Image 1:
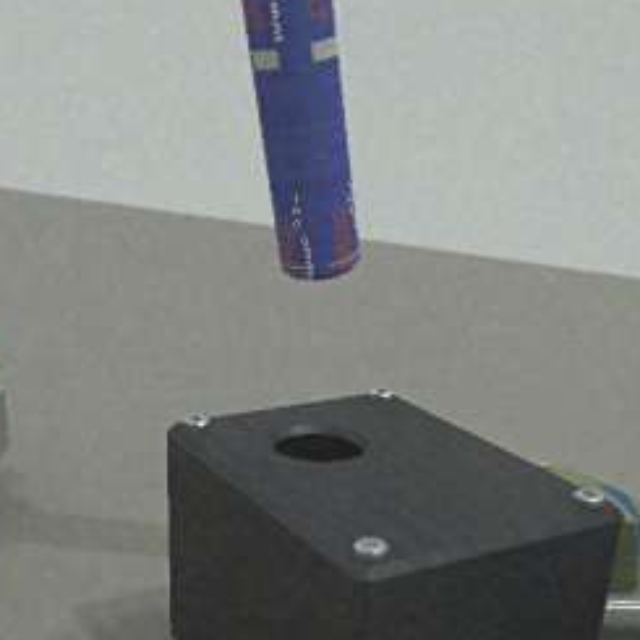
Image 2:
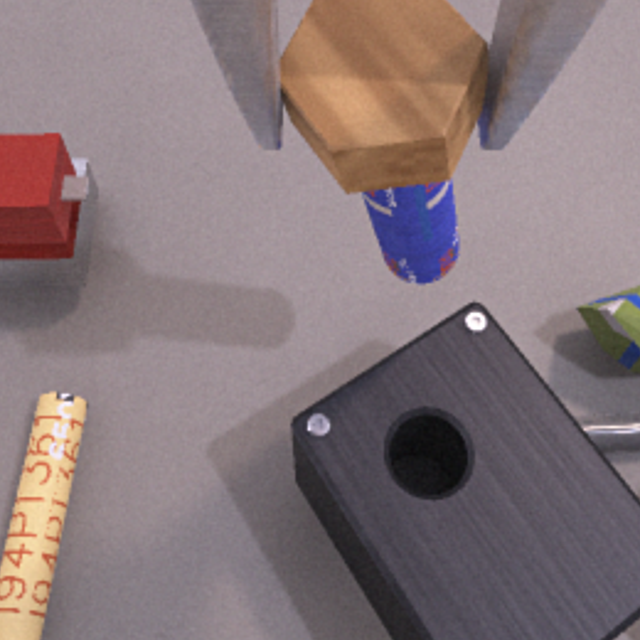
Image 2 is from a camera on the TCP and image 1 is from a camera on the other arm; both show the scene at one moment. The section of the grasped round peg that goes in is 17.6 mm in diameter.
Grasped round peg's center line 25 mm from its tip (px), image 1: [306, 153]
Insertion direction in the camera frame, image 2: [0.00, 0.57, 0.82]
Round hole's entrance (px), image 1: [318, 442]
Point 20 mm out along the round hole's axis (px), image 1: [323, 344]
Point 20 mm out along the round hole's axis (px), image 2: [438, 426]

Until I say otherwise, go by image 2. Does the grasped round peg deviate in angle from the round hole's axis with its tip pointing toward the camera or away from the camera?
Away

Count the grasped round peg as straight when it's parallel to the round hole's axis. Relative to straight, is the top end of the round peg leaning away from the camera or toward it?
It leans 10 degrees toward the camera.
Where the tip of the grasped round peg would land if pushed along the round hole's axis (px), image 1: [315, 385]

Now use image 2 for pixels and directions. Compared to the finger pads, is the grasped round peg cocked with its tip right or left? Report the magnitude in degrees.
10 deg right
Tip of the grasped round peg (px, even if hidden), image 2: [421, 249]
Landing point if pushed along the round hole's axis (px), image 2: [411, 296]

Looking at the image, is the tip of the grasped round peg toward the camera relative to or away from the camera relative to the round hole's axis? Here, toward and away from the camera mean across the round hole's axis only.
Away

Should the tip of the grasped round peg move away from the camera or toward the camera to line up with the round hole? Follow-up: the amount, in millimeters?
36 mm toward
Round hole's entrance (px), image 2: [429, 452]
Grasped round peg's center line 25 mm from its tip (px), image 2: [411, 208]
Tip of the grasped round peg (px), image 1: [321, 270]

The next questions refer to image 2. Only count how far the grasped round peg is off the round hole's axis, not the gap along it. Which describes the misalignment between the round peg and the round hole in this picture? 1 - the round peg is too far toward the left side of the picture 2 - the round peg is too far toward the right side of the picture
1

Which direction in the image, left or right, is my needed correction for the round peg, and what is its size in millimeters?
Right, 13 mm

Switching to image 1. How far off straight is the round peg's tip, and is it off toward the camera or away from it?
7°, away from the camera

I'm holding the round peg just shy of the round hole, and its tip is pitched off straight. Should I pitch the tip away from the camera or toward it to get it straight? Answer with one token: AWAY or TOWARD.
TOWARD

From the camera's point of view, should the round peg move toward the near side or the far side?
Toward the near side.
